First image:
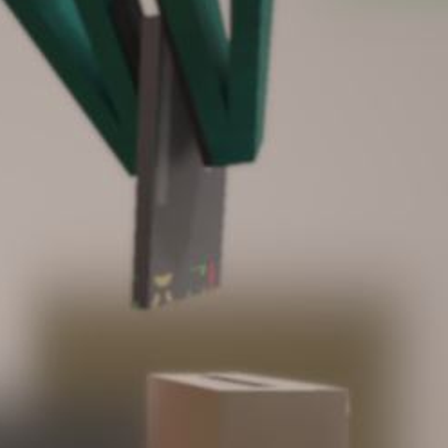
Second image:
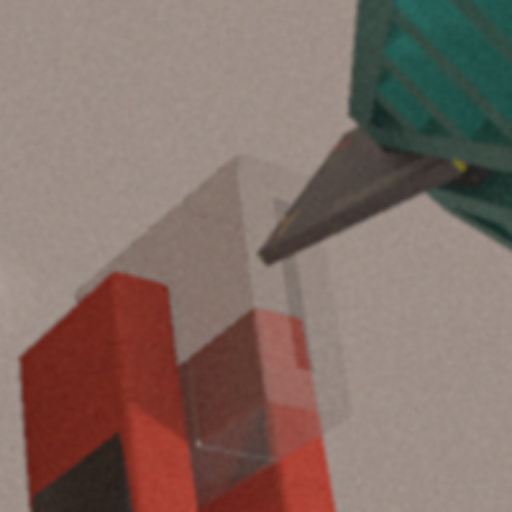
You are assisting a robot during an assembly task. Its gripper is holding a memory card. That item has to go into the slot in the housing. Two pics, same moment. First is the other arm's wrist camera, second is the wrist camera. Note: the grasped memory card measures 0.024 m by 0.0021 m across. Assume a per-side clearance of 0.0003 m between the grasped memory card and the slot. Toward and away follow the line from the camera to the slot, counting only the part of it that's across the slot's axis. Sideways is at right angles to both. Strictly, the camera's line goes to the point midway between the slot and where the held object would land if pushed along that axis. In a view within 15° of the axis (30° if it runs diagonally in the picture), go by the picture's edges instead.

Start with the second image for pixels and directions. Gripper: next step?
Swing the memory card's rear end 8° up in the image and 7° away from the camera, pivoting on its leading end. Turn it 35° counterclockwise, as seen from its rear end. Move the memory card 7 mm down in the image and 1 mm away from the camera. Then slide it straight in.
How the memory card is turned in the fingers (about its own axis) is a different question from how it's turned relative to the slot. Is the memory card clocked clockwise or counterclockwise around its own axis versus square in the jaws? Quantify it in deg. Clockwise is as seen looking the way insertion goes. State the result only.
0°
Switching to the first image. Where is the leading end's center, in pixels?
(179, 297)
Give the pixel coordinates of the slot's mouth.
(231, 380)
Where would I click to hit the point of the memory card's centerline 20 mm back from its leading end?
(187, 133)
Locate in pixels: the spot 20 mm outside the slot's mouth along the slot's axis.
(232, 214)
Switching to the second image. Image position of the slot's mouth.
(292, 282)
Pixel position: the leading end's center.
(306, 197)
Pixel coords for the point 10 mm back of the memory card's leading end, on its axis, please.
(361, 169)
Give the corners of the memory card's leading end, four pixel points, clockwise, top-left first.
(342, 134), (353, 146), (266, 267), (254, 254)
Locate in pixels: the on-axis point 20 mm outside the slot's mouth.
(397, 205)
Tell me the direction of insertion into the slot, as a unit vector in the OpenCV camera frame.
[-0.66, 0.50, 0.56]
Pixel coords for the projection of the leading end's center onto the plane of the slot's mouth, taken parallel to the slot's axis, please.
(255, 237)
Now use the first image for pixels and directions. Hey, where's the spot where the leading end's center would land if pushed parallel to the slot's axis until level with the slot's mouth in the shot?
(178, 378)
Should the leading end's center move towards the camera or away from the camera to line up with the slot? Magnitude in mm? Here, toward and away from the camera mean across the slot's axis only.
Towards, 4 mm
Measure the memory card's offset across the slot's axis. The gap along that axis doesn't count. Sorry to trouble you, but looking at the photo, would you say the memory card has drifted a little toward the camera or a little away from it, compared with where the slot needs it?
away
